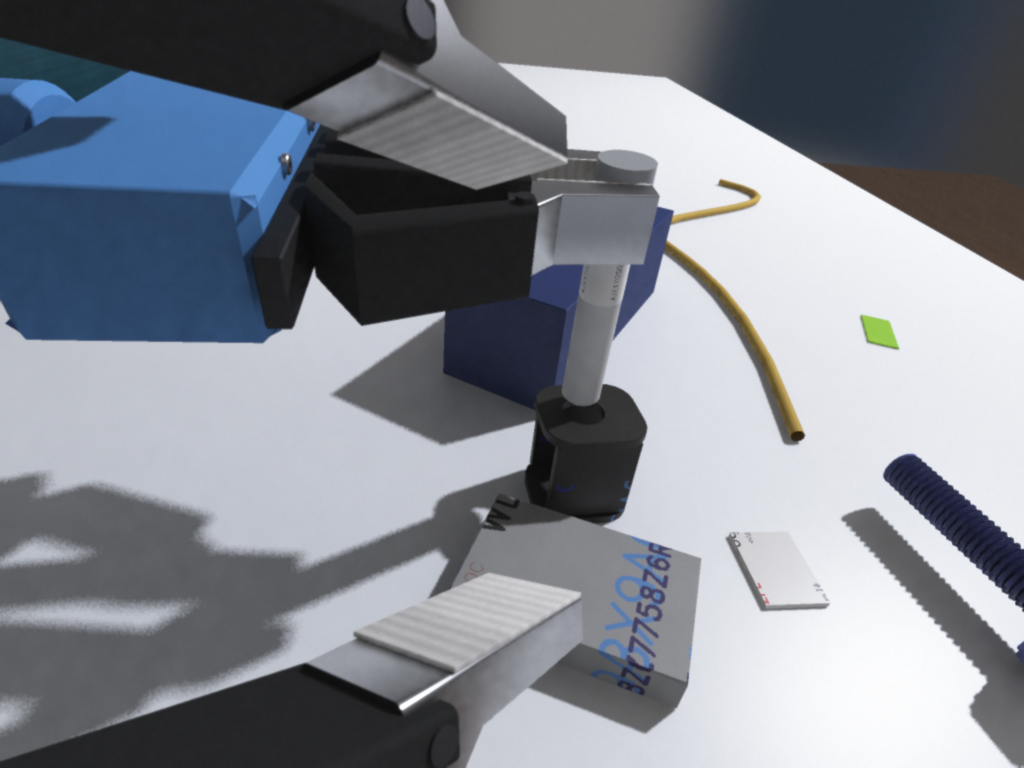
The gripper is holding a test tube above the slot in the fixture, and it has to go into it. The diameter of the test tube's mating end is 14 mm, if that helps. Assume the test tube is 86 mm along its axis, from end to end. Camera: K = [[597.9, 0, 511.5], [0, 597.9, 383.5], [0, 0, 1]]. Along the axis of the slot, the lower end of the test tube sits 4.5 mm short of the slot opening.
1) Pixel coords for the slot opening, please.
(583, 411)
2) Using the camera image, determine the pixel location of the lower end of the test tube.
(580, 394)
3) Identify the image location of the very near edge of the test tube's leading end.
(578, 405)
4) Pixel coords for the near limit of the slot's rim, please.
(581, 424)
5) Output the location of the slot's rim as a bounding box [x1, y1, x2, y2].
[562, 398, 605, 424]
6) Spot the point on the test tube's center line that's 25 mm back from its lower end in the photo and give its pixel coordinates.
(591, 339)
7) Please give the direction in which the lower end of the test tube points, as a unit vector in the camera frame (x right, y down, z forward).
[-0.08, 0.77, 0.63]
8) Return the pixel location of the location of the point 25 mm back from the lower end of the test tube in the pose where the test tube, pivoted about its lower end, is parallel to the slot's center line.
(591, 336)
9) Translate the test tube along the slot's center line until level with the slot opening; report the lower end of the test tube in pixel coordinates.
(578, 404)
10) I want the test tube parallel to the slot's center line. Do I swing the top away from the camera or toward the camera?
away
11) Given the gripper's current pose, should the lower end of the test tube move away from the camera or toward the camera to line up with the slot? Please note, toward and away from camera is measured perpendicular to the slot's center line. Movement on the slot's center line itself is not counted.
toward
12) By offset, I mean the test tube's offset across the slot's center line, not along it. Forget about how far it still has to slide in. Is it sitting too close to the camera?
No
